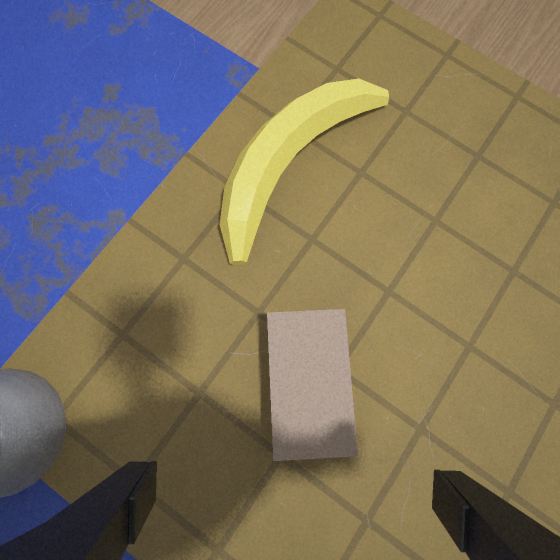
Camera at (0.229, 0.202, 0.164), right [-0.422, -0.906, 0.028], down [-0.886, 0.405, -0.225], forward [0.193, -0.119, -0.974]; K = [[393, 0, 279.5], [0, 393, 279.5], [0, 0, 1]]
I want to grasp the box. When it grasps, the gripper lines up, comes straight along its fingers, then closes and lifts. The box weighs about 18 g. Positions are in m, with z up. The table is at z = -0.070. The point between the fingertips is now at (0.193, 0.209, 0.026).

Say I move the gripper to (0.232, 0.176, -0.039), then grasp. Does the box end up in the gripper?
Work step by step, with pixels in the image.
Open fingertips: (227, 340) and (400, 347)
Their height above the table: 0.031 m
Way in: clear.
Between the pads: nothing. They close 0.007 m short of it.
Answer: No
